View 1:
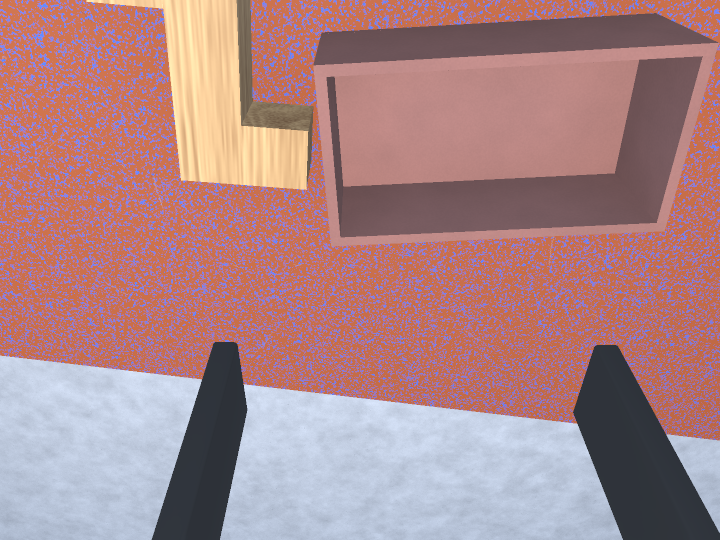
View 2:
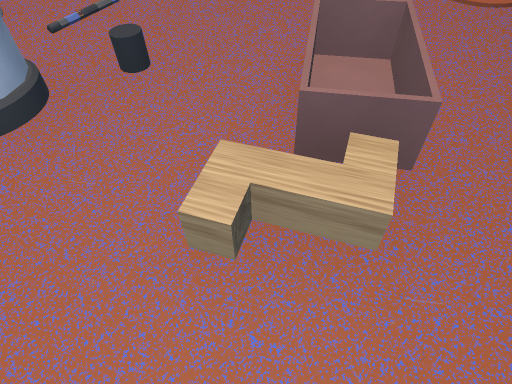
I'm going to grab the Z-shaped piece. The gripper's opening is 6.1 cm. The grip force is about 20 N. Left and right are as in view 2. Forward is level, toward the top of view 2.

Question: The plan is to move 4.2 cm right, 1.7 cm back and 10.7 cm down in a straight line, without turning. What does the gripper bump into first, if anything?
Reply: Nothing
